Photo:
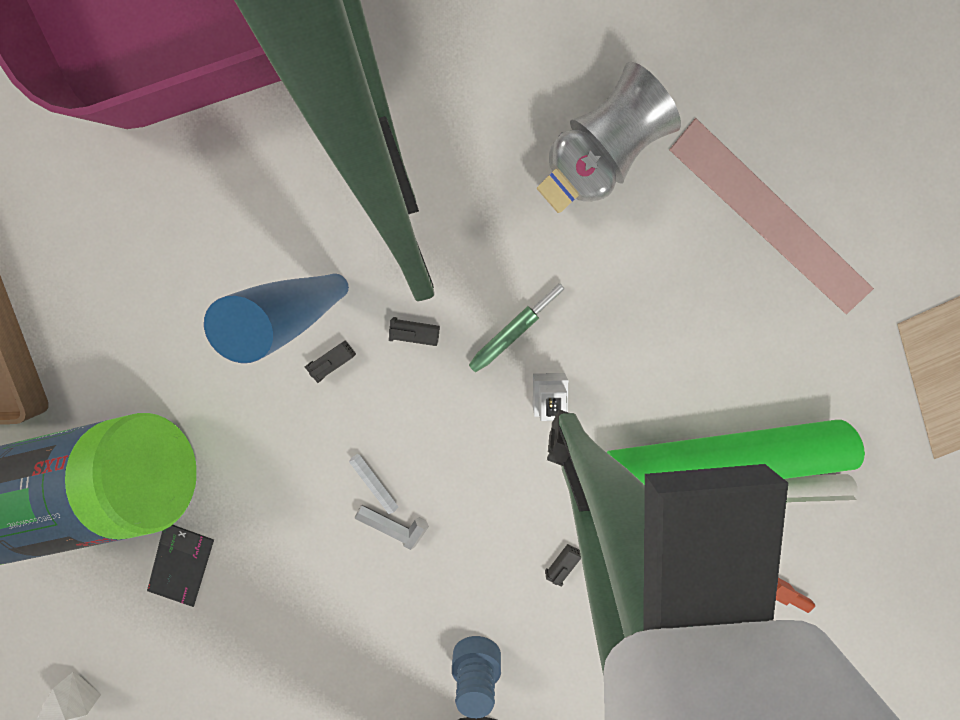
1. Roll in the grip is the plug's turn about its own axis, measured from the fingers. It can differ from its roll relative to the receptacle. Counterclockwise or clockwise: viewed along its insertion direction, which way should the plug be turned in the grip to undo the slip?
It should be turned counterclockwise in the grip.
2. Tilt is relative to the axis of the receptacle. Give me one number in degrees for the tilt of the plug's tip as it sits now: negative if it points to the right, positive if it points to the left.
-13°
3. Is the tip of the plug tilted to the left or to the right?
The tip is tilted to the right.
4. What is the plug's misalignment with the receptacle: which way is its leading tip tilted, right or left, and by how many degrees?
Right, 13 degrees
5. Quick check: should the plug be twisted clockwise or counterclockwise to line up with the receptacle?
counterclockwise
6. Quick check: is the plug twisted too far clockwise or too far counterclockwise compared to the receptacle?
clockwise
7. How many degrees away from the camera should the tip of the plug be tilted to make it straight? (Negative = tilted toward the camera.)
10°
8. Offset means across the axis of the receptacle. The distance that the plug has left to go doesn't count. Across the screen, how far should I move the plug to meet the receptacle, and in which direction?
2.0 mm to the left
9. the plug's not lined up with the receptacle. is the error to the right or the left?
to the right
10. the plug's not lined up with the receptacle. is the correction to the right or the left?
to the left
